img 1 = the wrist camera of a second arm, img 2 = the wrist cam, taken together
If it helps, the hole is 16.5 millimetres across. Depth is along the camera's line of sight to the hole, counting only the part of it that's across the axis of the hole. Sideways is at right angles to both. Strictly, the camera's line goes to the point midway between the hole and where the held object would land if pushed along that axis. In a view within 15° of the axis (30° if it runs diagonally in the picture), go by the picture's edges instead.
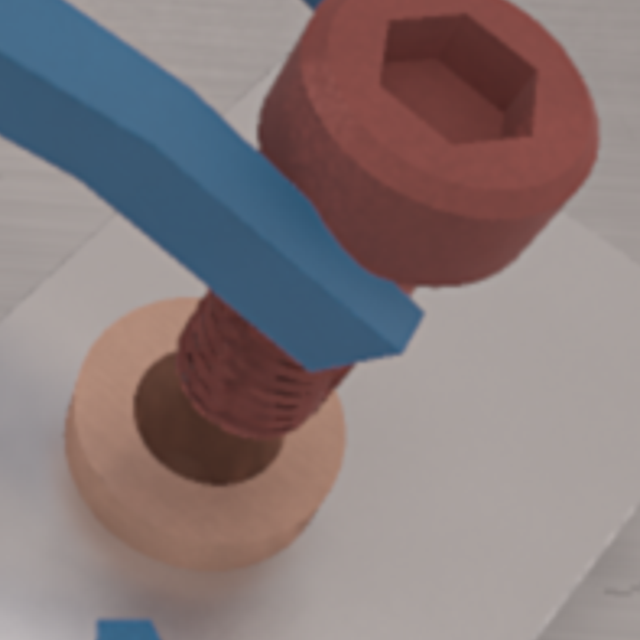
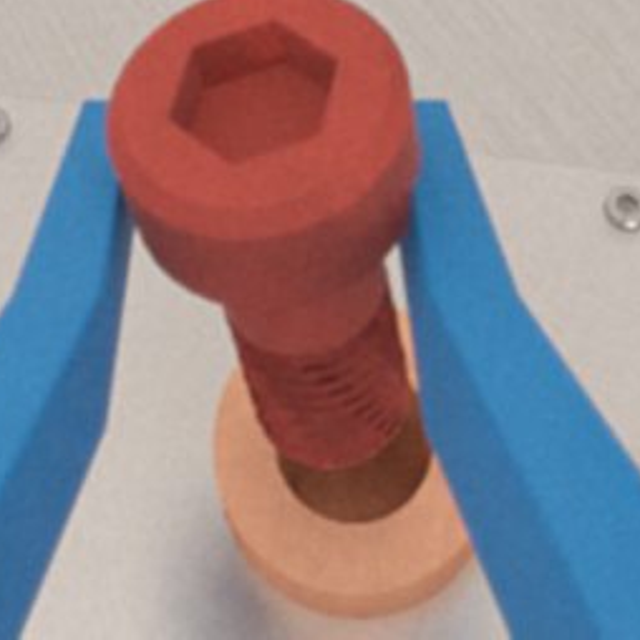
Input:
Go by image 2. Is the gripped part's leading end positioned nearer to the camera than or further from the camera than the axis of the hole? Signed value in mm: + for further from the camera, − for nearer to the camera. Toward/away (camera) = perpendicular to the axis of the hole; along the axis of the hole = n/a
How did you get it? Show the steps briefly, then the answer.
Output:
Image 2: bottom at [332, 392], hole at [353, 438]
Image 1: bottom at [246, 373], hole at [209, 414]
Let g be the gap along the axis, d the offset away from image 2's camera, and s the offset to the right in image 2
s ≈ -1.7 mm
In image 2 it looks 4.2 mm out along the axis: 0.35 g + 0.94 d + 0.01 s = 4.2
In image 1 it looks 5.4 mm out along the axis: 0.49 g - 0.04 d - 0.87 s = 5.4
Solving: g = 8.1 mm, d = 1.5 mm
Answer: +1.5
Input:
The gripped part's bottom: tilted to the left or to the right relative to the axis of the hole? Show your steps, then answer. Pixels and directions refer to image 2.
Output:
Bottom at [332, 392]
30 mm back along its center line: [288, 223]
If it were straight, that would be at [318, 251]
The difference has a component of 27.2 px to the left
At about 11.54 px/mm, that's 27.2 / 11.54 = 2.4 mm
Its rear end leans asin(2.4 / 30) = 5° that way, so its bottom points to the right
Answer: Right
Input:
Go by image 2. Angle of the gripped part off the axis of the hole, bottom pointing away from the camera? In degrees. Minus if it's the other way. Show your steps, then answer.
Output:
Bottom at [332, 392]
30 mm back along its center line: [288, 223]
If it were straight, that would be at [318, 251]
The difference has a component of 31.8 px further from the camera
At about 10.82 px/mm, that's 31.8 / 10.82 = 2.9 mm
Its rear end leans asin(2.9 / 30) = 6° that way, so its bottom points nearer to the camera
Answer: -6
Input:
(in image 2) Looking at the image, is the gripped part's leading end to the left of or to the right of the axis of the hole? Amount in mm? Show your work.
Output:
Bottom at [332, 392], hole at [353, 438]
Gap along the axis ≈ 8.2 mm
Pushed straight in, it lands at [335, 424]
Its miss has a component of 16.6 px to the left
Scale that way ≈ 9.68 px/mm
Offset = 16.6 / 9.68 = 1.7 mm
Answer: Left, 1.7 mm
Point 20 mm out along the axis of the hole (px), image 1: [251, 322]
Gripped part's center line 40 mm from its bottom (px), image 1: [410, 144]
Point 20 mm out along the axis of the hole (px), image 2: [346, 356]
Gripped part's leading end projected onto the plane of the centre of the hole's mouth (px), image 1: [229, 408]
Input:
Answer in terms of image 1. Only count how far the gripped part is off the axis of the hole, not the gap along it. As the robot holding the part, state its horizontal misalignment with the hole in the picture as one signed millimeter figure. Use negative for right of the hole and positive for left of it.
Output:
-1.6 mm
